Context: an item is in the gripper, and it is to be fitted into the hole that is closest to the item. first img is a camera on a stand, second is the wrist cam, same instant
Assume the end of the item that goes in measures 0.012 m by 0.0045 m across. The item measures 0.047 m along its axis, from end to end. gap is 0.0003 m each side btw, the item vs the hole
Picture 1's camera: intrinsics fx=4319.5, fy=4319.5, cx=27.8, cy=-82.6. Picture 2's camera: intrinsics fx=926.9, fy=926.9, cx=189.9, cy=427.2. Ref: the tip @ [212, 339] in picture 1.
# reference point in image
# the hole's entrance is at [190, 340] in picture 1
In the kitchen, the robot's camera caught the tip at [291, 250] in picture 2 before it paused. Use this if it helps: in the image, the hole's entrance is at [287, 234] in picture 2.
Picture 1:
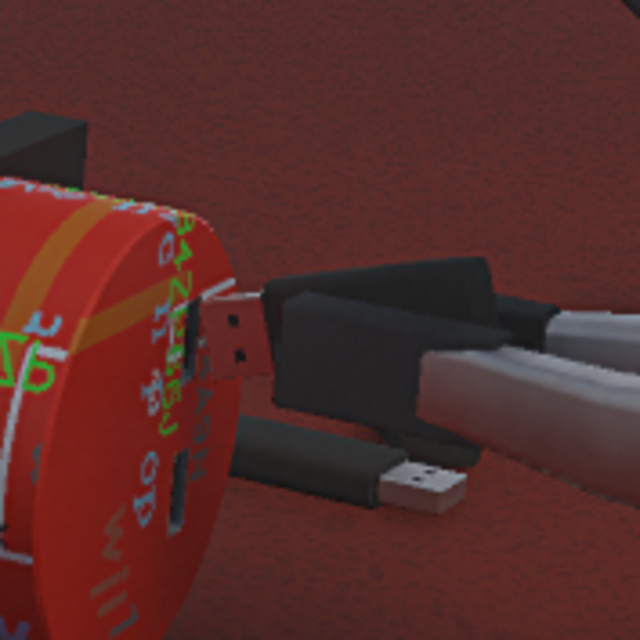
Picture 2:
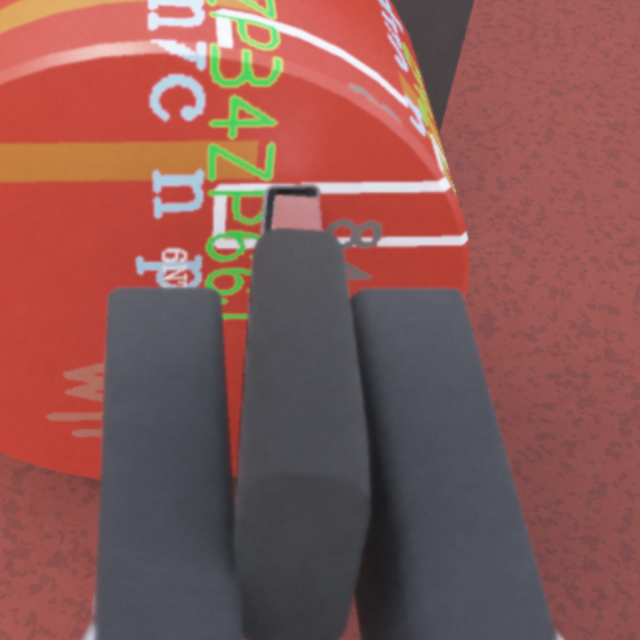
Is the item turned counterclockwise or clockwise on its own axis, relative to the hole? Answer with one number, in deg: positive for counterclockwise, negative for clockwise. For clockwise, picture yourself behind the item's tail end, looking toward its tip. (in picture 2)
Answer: -1

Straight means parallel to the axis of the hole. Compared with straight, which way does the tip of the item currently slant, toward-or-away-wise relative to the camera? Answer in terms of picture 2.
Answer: Away from the camera

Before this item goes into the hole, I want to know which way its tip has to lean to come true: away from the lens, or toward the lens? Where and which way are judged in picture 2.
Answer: Toward the lens

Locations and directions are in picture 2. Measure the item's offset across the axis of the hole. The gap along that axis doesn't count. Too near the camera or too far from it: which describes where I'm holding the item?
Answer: Too near the camera.

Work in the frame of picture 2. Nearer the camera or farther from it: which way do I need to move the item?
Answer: Farther from it.

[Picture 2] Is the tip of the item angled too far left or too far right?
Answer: Too far right

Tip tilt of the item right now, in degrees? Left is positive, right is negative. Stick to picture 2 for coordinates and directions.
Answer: -3°

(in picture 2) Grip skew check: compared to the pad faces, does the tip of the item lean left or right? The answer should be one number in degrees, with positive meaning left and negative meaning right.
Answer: -6
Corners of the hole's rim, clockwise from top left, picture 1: [187, 304], [200, 296], [194, 376], [180, 384]
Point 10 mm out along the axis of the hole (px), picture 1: [251, 353]
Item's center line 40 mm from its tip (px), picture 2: [295, 500]
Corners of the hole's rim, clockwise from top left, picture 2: [268, 187], [317, 187], [304, 276], [260, 277]
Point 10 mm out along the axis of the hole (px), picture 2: [295, 302]
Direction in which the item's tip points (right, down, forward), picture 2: [0.08, -0.59, 0.81]
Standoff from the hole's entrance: 3 mm
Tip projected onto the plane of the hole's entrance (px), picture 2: [288, 227]
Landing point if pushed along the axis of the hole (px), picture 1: [191, 334]

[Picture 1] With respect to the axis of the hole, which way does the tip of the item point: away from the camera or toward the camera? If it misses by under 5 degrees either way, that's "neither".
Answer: Away

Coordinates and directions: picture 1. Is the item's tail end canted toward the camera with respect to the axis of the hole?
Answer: Yes

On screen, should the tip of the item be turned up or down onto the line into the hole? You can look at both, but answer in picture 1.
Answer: up

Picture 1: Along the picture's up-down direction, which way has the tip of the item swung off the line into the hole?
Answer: Downward
